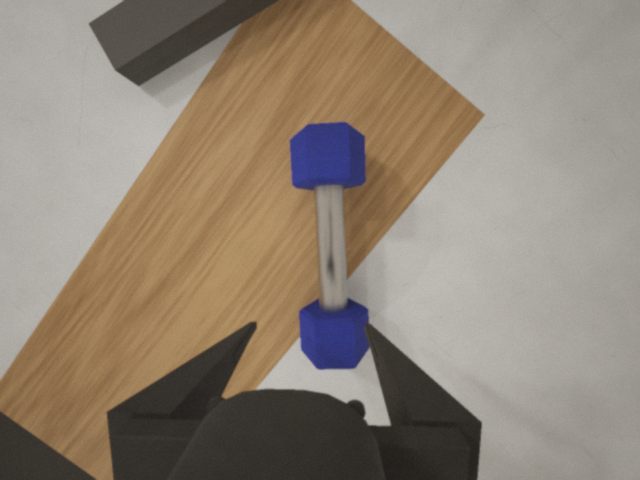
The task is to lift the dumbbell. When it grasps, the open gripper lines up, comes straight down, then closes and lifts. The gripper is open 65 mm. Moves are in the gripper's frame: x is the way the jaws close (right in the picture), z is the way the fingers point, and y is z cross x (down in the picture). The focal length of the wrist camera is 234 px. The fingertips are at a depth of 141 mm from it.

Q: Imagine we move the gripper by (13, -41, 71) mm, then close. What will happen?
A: It's held firmly, and lifts cleanly.
